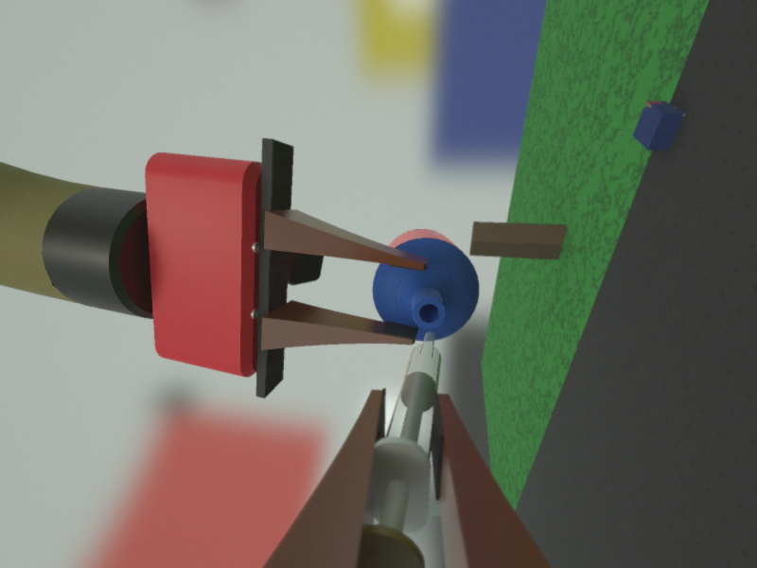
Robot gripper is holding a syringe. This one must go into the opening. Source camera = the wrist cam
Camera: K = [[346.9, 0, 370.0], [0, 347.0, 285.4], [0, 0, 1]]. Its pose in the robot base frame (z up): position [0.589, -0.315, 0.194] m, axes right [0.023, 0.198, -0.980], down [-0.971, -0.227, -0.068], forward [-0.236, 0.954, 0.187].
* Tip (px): (430, 335)
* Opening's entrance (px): (429, 313)
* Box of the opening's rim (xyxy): [419, 304, 439, 322]
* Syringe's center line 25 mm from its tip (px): (424, 365)
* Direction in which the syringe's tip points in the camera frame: [0.24, -0.26, 0.93]
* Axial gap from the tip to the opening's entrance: 11 mm
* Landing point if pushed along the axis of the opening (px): (428, 326)

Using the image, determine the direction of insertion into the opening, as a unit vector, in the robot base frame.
[0.00, 1.00, 0.09]

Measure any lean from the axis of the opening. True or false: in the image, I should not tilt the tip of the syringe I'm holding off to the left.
False

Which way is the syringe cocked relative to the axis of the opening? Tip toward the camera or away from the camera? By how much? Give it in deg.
0°

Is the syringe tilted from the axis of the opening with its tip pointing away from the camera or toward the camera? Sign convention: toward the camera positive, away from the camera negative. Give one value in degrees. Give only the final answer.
0

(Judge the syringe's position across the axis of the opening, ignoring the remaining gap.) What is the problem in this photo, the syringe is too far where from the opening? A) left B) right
A

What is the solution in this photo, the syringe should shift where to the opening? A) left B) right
B

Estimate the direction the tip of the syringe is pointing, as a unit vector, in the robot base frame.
[0.04, 1.00, -0.04]

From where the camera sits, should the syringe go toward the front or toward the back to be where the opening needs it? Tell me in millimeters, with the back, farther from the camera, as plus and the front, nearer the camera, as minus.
-6 mm

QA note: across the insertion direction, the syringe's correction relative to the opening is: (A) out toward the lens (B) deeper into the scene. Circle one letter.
A

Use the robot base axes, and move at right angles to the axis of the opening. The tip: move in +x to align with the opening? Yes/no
Yes
